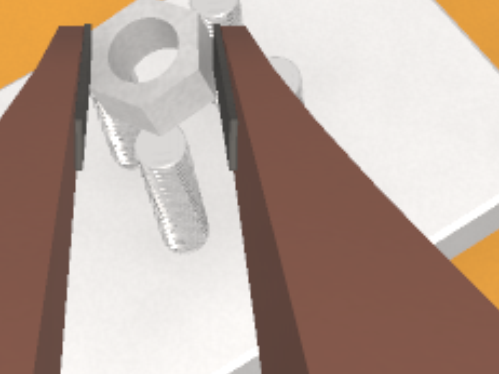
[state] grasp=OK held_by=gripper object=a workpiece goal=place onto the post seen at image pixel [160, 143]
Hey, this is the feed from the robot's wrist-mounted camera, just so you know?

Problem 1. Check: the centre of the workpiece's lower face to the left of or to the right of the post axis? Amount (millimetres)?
2.5 mm right
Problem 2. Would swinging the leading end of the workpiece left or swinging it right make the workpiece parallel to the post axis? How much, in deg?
10.5 deg left
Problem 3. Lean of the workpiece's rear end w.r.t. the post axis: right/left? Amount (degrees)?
10.5 deg left
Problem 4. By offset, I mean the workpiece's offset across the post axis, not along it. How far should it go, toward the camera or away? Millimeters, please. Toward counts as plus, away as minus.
-13.6 mm
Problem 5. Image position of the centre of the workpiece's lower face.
[162, 80]
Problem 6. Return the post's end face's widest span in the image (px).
53
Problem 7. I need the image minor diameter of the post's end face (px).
47
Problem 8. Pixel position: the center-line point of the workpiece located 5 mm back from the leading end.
[148, 57]
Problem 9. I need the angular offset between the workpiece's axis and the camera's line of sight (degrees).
35.9
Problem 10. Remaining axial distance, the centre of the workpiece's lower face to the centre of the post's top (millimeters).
38.0 mm
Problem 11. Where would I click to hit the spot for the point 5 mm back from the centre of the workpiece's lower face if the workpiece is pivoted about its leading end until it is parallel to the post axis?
[156, 56]
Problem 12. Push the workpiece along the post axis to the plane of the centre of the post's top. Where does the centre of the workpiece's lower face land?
[200, 224]
